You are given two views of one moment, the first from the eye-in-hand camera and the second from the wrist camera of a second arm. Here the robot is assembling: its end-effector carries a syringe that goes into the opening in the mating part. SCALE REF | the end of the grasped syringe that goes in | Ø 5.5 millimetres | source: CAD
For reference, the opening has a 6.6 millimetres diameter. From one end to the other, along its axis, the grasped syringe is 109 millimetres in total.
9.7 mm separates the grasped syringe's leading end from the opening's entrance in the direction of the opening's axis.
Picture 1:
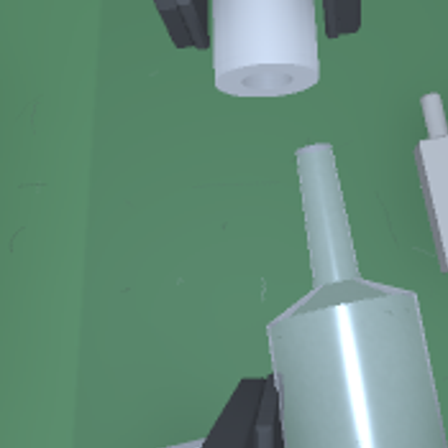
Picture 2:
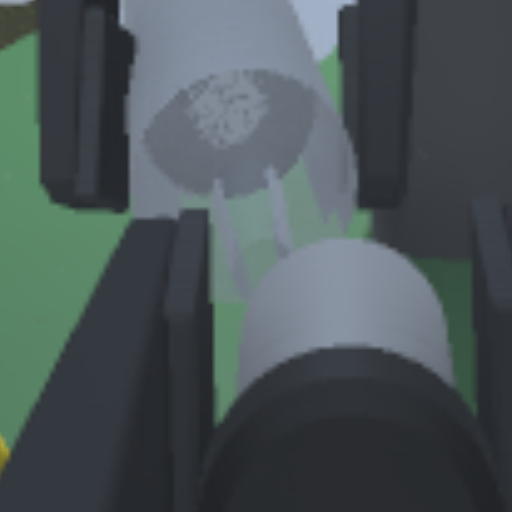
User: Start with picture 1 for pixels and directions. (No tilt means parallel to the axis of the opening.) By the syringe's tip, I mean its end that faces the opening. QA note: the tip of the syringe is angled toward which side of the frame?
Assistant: Left
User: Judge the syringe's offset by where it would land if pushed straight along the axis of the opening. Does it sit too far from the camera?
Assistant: No.
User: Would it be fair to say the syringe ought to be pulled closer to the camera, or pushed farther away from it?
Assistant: pushed
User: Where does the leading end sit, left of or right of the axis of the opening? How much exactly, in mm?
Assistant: 5 mm right
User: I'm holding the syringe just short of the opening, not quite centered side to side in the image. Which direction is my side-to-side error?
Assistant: Rightward.
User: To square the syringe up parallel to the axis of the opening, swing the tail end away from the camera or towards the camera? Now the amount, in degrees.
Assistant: 2.9° towards
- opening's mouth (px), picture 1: [267, 80]
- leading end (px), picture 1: [313, 148]
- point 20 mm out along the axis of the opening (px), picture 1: [275, 237]
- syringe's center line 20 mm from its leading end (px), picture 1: [342, 313]
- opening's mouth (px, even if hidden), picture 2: [343, 342]
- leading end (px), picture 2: [264, 271]
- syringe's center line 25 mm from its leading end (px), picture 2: [240, 164]
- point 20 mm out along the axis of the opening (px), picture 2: [340, 222]
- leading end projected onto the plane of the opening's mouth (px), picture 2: [260, 333]
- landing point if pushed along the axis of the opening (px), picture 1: [308, 75]
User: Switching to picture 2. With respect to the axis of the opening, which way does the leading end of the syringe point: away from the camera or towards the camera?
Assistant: towards
